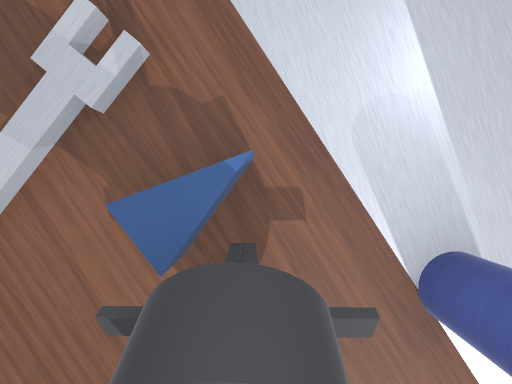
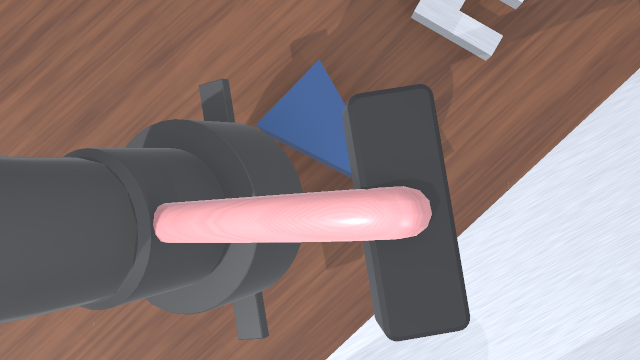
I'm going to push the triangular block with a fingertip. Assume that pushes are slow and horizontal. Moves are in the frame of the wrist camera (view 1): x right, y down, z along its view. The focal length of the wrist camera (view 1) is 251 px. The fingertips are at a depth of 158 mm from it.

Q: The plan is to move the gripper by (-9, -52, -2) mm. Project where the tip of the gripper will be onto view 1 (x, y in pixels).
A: (229, 164)

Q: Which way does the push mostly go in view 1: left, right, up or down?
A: up

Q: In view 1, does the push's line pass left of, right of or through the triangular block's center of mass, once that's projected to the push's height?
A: Right of it

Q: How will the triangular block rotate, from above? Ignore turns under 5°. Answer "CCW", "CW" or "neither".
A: CCW

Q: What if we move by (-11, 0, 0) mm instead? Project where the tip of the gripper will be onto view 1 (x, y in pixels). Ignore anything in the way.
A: (226, 247)

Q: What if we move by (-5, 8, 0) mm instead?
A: (235, 260)

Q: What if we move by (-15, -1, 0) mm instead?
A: (220, 246)
